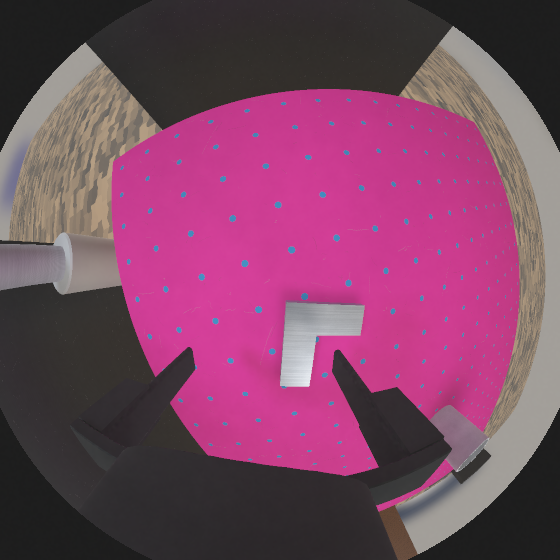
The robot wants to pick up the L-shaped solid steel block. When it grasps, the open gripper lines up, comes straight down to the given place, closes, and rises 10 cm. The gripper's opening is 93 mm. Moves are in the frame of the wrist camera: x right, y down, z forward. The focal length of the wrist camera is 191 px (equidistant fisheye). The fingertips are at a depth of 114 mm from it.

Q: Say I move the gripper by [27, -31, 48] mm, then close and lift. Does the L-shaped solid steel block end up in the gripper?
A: No
